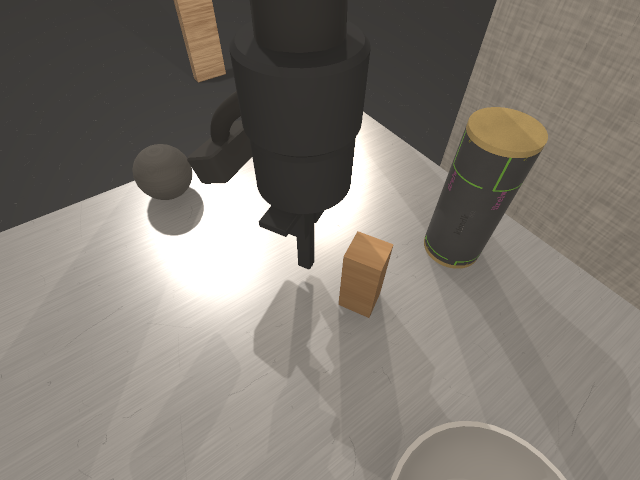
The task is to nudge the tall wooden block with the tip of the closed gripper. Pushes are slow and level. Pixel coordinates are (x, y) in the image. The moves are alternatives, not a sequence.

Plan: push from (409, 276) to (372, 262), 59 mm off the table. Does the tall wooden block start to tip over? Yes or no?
Yes

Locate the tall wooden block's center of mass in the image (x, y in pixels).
(363, 277)

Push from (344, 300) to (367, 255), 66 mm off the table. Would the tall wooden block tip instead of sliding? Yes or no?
Yes
